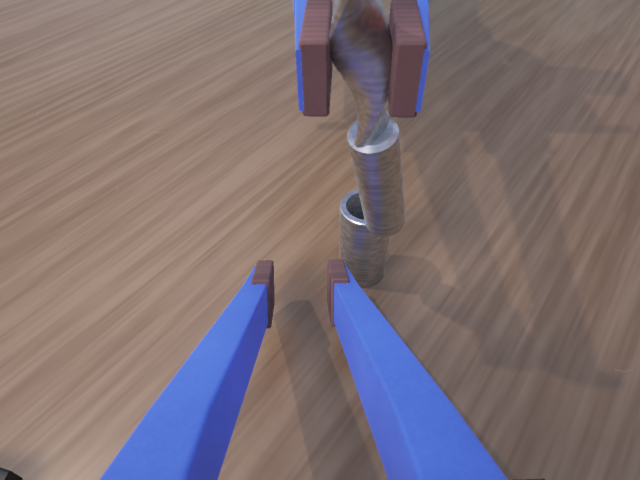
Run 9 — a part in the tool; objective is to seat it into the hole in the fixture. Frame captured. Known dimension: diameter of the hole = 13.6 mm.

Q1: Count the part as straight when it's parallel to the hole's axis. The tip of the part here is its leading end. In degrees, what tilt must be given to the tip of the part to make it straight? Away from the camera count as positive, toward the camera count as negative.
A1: -14°
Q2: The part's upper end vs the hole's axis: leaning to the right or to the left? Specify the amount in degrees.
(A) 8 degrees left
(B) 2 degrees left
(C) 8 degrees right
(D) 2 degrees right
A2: A
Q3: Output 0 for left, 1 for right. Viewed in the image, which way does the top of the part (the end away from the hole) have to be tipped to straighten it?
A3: 1
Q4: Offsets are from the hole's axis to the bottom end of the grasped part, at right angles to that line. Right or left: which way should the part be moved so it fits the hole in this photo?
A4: left
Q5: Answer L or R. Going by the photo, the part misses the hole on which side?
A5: R
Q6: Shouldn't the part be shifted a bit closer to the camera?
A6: No
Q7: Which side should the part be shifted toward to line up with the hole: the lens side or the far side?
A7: the far side
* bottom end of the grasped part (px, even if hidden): [385, 221]
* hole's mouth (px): [366, 205]
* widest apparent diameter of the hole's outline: 41 px
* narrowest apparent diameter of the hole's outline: 28 px
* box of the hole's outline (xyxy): [346, 191, 387, 219]
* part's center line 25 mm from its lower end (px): [378, 172]
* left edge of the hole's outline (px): [346, 203]
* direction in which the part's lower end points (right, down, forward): [0.20, 0.50, 0.85]
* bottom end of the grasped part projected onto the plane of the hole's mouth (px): [384, 225]
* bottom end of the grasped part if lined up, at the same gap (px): [366, 202]
